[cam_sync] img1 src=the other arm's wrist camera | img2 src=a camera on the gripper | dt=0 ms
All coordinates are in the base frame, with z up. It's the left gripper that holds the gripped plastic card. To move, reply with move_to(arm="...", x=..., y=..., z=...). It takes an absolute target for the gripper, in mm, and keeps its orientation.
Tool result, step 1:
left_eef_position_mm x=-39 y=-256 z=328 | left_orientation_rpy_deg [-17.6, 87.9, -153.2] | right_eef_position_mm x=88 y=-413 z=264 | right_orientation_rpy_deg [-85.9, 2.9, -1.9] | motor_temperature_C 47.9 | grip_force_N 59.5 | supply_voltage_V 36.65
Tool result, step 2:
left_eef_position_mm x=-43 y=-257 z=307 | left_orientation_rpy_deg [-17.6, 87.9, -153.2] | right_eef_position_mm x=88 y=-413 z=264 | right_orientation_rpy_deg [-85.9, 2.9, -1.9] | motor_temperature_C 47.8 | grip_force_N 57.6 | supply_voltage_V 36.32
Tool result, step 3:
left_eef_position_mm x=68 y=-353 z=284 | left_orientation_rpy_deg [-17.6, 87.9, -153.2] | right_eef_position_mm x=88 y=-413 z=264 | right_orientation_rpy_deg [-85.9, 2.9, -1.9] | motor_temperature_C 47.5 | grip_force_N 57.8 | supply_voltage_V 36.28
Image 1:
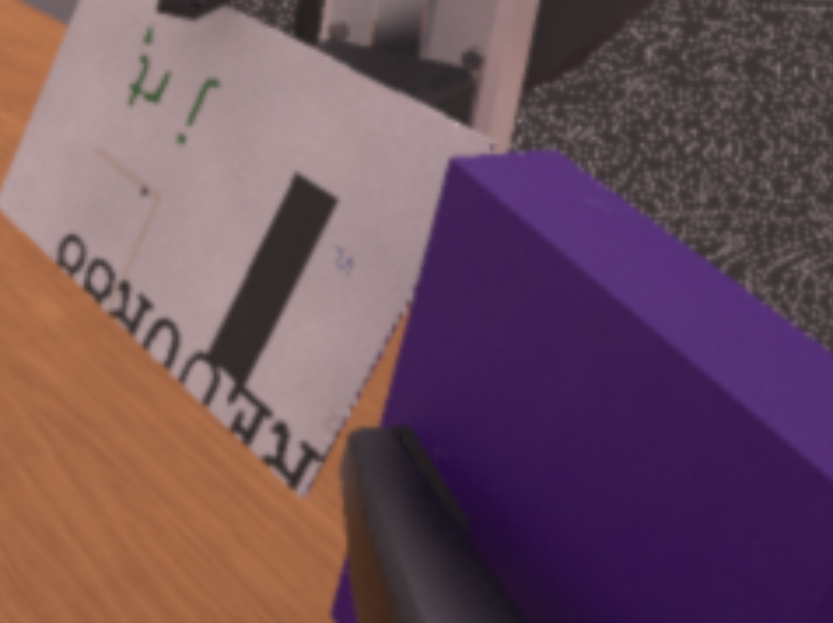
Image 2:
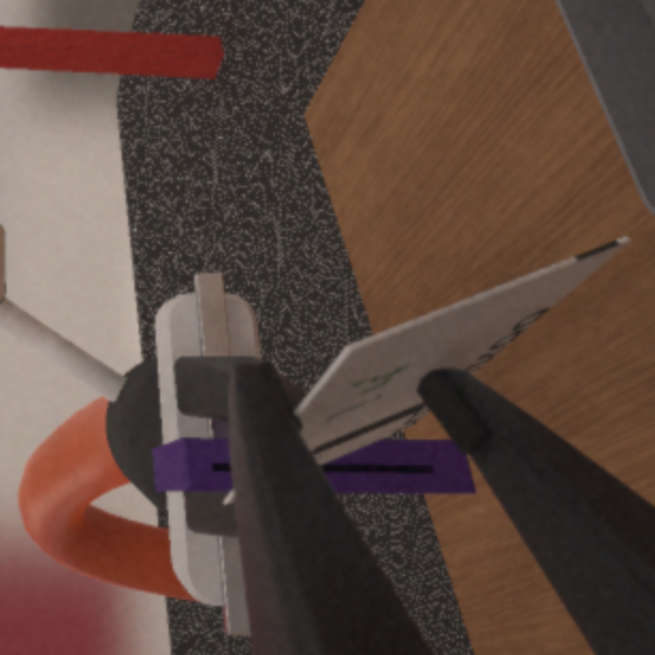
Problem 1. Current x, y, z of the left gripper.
x=68 y=-353 z=284
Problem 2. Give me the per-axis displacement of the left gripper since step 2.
x=111 y=-96 z=-23
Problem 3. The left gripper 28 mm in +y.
move_to(arm="left", x=68, y=-325, z=284)
